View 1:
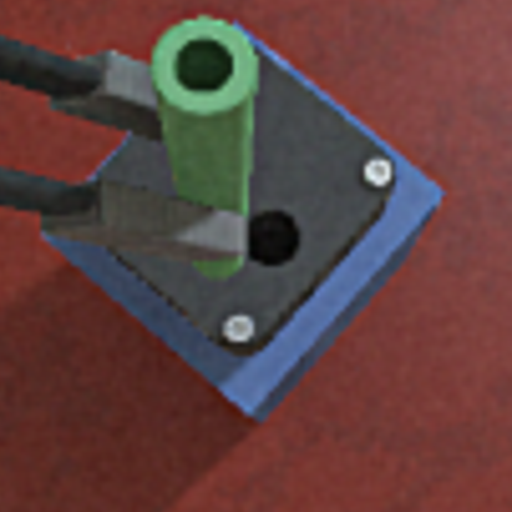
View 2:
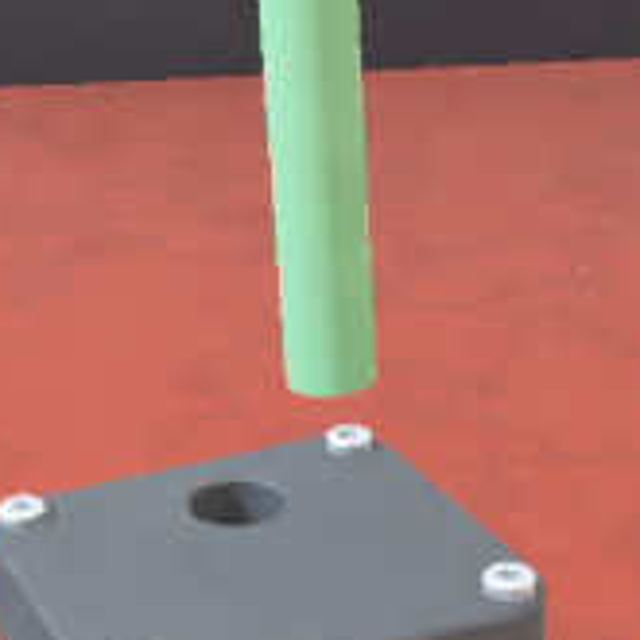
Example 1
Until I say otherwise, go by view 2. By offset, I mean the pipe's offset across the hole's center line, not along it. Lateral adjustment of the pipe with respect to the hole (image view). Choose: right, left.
Left
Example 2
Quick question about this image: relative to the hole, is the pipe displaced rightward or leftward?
It's displaced rightward.
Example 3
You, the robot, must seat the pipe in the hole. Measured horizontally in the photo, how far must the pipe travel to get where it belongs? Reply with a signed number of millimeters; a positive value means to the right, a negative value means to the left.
-12.6 mm
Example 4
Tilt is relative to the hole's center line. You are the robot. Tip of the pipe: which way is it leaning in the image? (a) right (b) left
a
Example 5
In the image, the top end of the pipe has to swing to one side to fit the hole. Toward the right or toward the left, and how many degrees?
Toward the right, 3°
